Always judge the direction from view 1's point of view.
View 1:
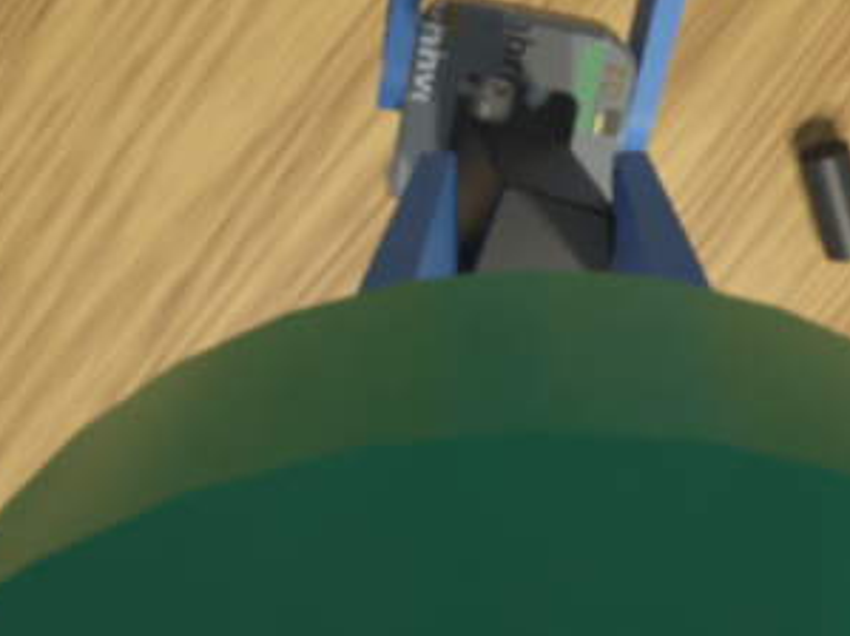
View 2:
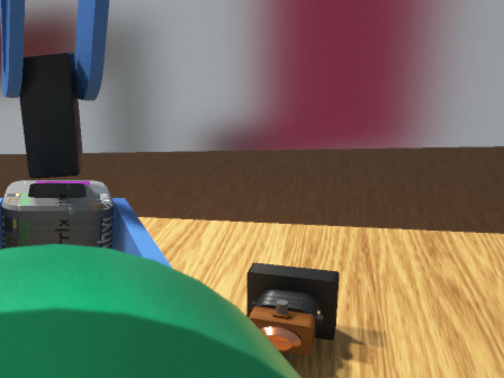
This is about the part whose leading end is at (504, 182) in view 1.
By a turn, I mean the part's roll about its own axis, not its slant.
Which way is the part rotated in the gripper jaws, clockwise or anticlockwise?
clockwise
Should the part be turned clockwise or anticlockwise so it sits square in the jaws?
anticlockwise
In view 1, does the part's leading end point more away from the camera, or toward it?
away
